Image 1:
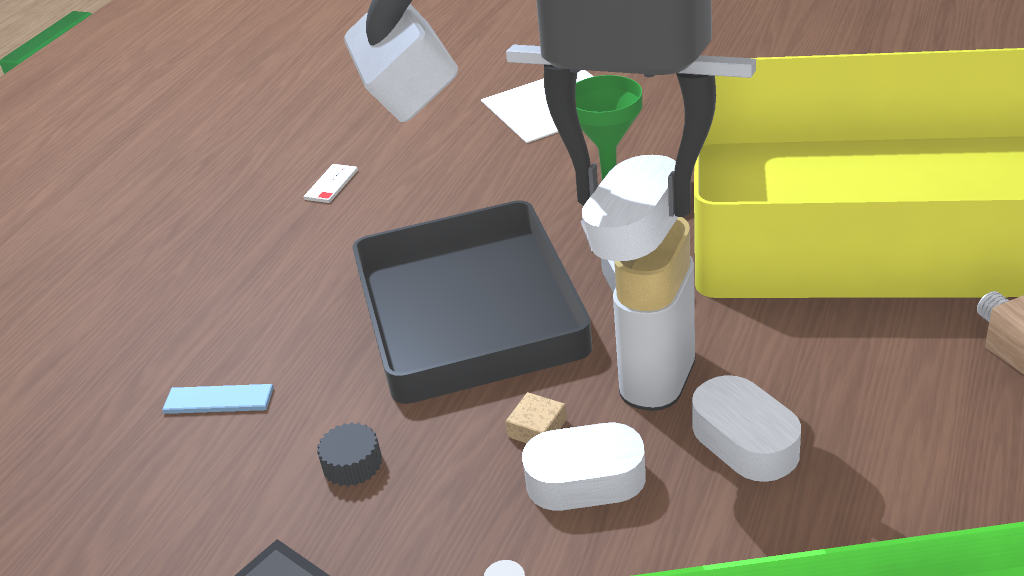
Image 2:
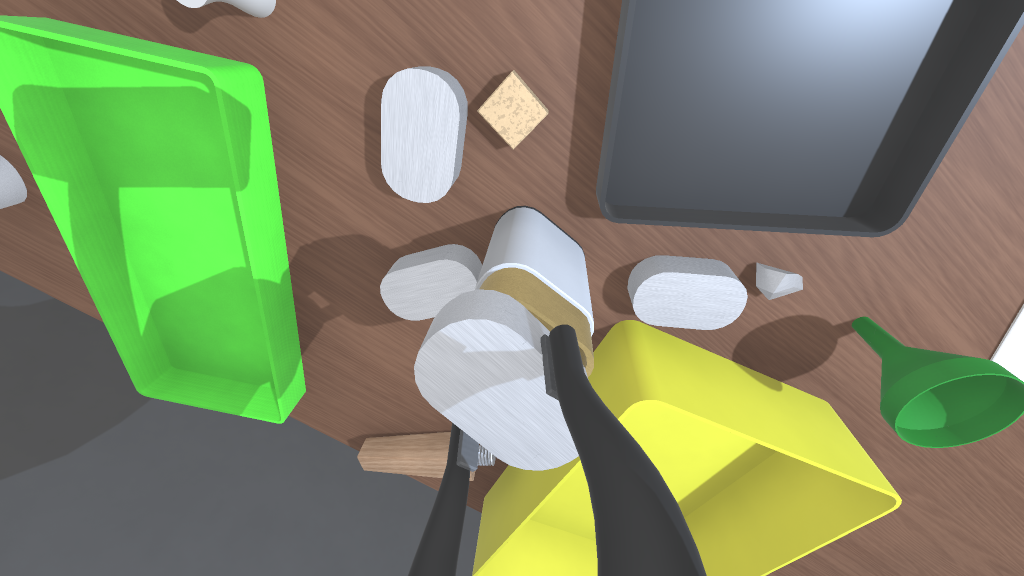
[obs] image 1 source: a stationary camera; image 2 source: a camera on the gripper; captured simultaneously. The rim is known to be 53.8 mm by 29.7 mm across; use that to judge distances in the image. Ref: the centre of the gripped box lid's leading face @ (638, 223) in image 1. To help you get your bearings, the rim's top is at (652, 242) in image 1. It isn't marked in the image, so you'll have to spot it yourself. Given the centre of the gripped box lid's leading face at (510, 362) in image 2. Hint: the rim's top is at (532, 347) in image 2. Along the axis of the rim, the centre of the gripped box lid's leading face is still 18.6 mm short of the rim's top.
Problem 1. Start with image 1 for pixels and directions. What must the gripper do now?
Tilt the gripped box lid's back end 9° right, pivoting on its leading end. Roll it 7° counterclockwise, as seen from its back end. Move the gripped box lid 6.2 mm right and 9.2 mm away from the camera. Then slide it straight on.

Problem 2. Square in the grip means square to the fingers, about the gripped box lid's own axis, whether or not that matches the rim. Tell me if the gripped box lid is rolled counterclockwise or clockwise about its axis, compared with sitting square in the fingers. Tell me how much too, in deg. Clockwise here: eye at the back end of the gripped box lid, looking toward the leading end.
clockwise, 7°

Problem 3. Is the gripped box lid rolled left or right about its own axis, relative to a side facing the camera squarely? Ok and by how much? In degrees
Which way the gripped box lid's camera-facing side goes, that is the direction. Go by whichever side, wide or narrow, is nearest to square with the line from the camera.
left, 33°

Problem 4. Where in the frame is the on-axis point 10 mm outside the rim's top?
(651, 226)

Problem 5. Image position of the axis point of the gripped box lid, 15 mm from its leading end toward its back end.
(632, 198)

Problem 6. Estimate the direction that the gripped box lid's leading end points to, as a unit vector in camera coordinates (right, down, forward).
[0.27, 0.77, 0.58]

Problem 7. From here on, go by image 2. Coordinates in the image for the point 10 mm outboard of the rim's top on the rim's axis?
(530, 365)

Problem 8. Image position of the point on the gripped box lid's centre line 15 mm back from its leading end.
(509, 391)

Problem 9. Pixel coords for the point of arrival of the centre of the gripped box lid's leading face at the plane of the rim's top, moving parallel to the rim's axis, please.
(515, 328)

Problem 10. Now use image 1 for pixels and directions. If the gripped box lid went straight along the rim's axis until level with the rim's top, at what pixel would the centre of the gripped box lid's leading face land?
(640, 254)

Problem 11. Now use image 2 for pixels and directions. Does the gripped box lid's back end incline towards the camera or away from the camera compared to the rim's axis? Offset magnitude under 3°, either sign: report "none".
towards

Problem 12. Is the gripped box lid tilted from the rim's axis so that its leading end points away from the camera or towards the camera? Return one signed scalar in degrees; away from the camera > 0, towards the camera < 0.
+9
